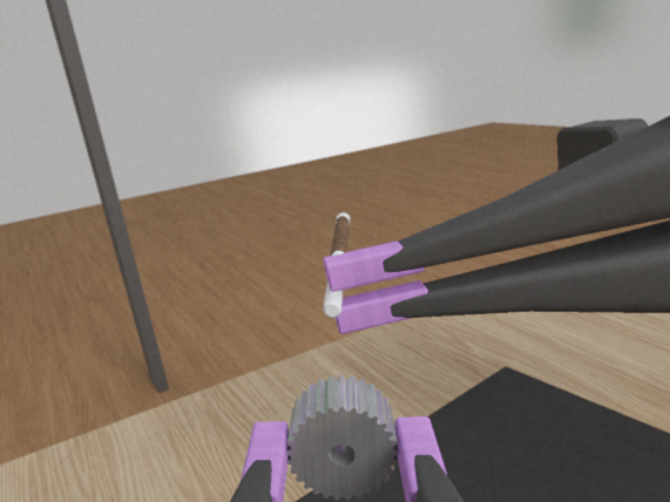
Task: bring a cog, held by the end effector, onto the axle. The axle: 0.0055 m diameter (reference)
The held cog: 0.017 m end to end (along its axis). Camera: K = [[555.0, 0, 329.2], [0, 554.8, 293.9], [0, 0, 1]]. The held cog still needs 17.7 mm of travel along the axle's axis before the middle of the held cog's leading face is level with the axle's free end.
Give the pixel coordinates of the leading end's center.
(341, 419)
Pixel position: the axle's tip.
(332, 310)
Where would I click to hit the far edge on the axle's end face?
(331, 316)
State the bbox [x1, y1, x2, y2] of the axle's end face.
[325, 304, 338, 316]
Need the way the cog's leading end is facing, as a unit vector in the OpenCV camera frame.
[0.01, -0.36, 0.93]
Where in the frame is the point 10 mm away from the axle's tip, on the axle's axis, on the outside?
(330, 323)
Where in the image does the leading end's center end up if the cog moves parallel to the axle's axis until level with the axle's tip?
(343, 389)
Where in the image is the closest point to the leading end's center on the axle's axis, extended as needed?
(329, 334)
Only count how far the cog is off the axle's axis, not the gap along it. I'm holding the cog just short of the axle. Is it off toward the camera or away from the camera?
It's off away from the camera.
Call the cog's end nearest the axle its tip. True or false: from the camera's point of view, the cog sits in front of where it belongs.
False
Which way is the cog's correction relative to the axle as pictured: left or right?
Left
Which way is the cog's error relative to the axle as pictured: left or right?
Right
